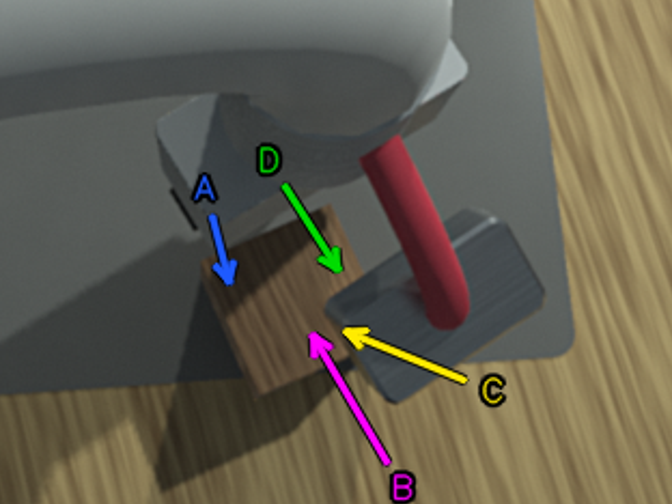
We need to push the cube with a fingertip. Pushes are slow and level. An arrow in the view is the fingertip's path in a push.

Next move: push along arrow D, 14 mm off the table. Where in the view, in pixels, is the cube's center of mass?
[291, 304]

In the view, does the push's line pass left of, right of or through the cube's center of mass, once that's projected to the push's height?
Right of it

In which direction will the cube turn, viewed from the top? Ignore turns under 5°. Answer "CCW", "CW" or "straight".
CW
